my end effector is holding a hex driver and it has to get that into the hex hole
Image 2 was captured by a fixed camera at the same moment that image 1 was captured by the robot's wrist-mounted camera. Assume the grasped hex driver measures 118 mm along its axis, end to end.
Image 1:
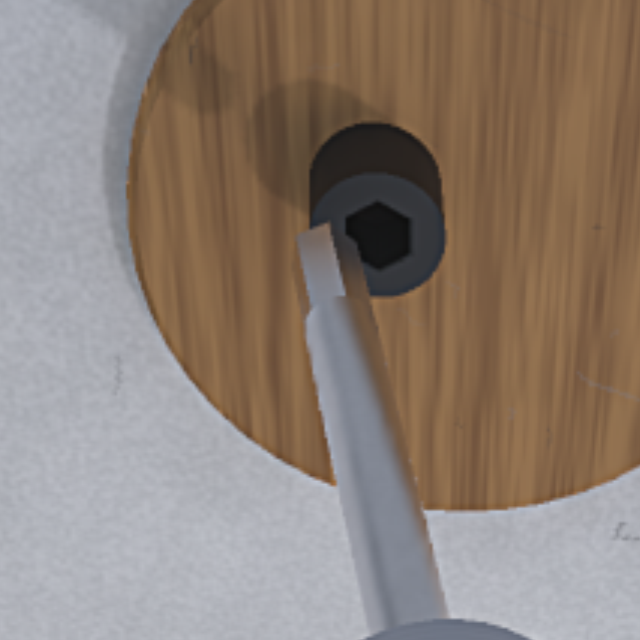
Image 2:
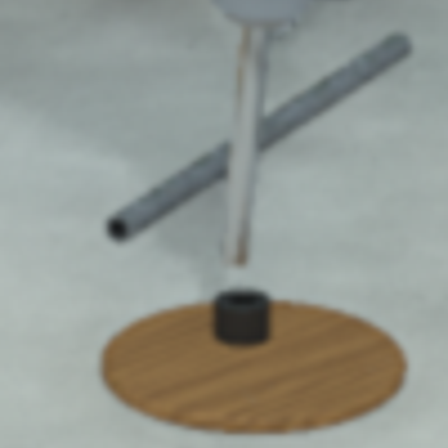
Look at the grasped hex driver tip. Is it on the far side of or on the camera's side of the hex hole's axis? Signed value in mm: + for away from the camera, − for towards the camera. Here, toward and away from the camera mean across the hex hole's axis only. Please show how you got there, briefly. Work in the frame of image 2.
Image 2: leading end at (234, 262), hex hole at (242, 299)
Image 1: leading end at (323, 252), hex hole at (378, 237)
Let g be the gap along the axis, d the offset away from image 2's camera, and s the offset to the right in image 2
s ≈ -1.6 mm
In image 2 it looks 6.9 mm out along the axis: 0.92 g + 0.38 d = 6.9
In image 1 it looks 1.1 mm out along the axis: 0.52 g - 0.62 d - 0.59 s = 1.1
Solving: g = 5.6 mm, d = 4.5 mm
=> 4.5
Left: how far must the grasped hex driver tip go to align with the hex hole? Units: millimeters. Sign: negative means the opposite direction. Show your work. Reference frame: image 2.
Leading end at (234, 262), hex hole at (242, 299)
Gap along the axis ≈ 5.6 mm
Pushed straight in, it lands at (233, 290)
Its miss has a component of 8.5 px left
Scale that way ≈ 5.43 px/mm
Offset = 8.5 / 5.43 = 1.6 mm
=> -1.6
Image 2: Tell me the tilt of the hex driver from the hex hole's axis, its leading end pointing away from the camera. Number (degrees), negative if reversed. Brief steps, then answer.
If it were straight, the hex driver would be seen about 68° from end-on
It's seen about 64° from end-on
Its back end leans 68 - 64 = 4° towards the camera, so its leading end points away from the camera
=> 4
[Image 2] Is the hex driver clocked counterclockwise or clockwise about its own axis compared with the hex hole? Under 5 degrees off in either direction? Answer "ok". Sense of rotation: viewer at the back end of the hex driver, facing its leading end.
clockwise
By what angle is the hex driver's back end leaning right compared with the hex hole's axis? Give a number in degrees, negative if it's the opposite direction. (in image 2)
5
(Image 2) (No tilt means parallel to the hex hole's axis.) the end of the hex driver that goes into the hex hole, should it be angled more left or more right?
right
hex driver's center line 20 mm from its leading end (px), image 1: (359, 411)
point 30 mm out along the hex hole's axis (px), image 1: (390, 478)
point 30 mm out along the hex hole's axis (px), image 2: (242, 147)
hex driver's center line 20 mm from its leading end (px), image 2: (243, 165)
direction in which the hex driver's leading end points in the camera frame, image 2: [-0.03, 0.90, 0.45]
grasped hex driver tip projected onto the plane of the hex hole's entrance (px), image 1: (322, 211)
